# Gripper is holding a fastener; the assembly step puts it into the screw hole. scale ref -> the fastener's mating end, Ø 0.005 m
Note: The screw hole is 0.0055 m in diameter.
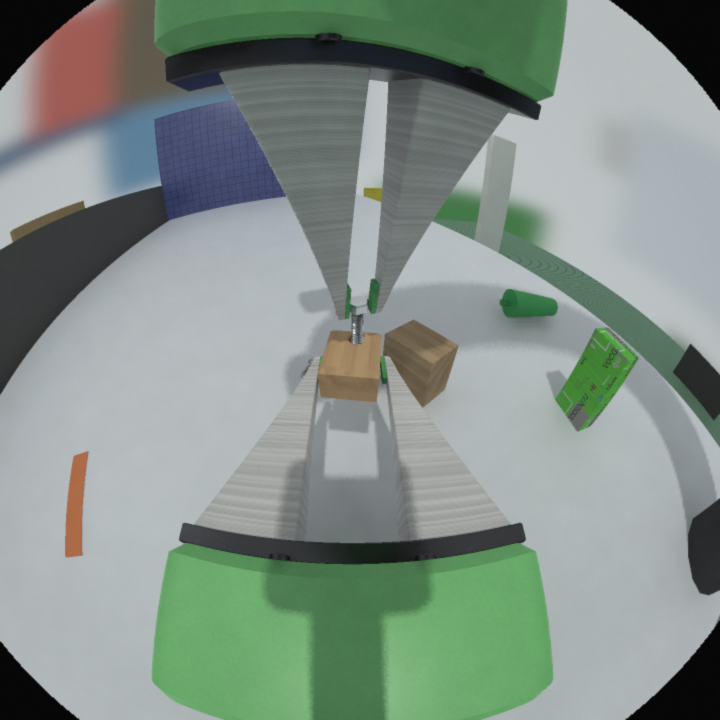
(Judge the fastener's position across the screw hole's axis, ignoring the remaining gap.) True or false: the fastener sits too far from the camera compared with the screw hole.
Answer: False
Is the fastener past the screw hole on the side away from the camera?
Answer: No
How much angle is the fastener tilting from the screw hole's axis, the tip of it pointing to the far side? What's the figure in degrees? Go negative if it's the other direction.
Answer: +2
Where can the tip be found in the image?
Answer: (357, 341)
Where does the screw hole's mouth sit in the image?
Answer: (355, 338)
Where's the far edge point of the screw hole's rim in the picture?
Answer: (355, 335)
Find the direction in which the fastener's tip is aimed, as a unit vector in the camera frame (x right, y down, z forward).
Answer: [0.00, 0.70, 0.71]
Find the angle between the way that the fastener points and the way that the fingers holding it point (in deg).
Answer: 7
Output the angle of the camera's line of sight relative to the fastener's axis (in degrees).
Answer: 50
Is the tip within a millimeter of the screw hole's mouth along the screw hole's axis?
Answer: Yes
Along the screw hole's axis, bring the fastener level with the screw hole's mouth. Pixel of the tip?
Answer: (357, 341)
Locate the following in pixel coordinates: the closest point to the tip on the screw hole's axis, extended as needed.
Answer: (355, 338)
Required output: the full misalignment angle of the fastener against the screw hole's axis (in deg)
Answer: 2
